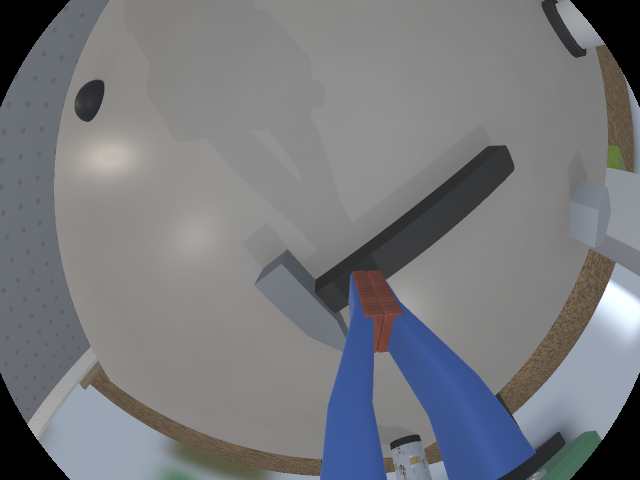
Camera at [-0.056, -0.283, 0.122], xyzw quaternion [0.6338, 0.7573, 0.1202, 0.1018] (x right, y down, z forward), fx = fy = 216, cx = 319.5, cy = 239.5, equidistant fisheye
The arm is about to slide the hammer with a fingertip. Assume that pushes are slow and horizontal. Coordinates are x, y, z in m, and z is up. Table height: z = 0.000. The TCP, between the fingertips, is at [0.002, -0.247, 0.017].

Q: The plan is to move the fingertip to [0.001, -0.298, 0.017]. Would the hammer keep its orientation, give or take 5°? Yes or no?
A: No
